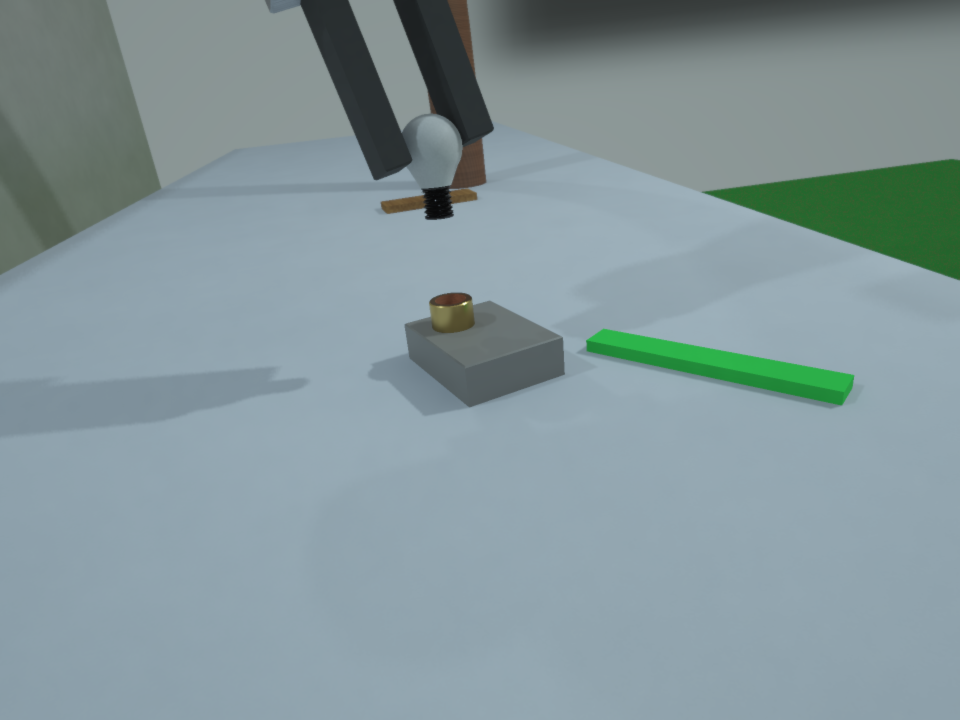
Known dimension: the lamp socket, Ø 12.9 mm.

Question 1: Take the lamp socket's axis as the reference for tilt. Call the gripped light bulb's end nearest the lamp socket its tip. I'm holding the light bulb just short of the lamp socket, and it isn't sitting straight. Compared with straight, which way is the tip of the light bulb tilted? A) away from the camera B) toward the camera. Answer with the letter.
B
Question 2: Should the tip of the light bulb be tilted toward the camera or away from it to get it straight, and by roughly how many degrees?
Away from the camera, 5°
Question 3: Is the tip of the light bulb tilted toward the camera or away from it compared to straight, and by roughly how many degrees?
Toward the camera, 5°
